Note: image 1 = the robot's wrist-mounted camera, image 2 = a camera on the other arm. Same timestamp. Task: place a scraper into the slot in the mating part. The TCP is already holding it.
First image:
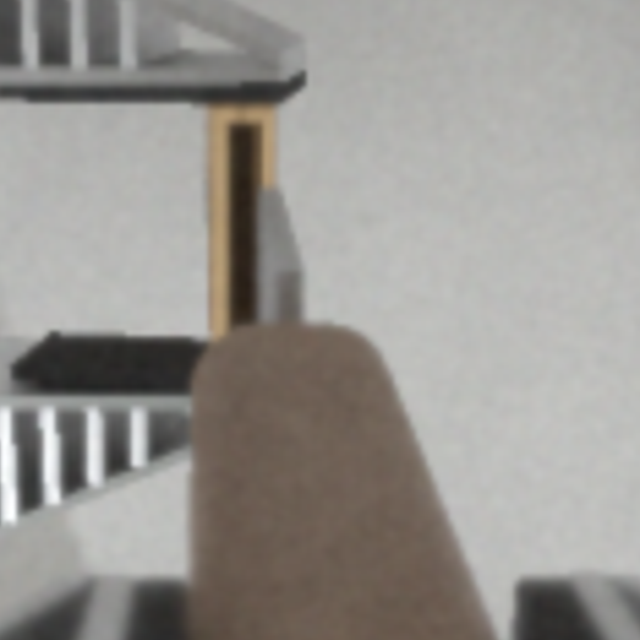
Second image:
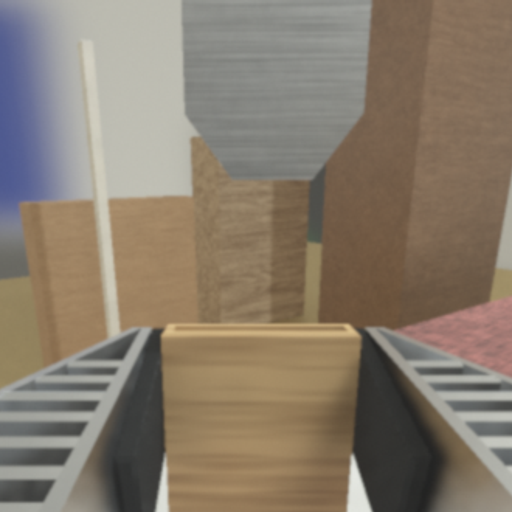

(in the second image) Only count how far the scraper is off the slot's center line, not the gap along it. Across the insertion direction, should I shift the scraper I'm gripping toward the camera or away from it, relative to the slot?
I should shift it toward the camera.

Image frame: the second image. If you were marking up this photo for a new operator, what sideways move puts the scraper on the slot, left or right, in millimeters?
Left, 1 mm
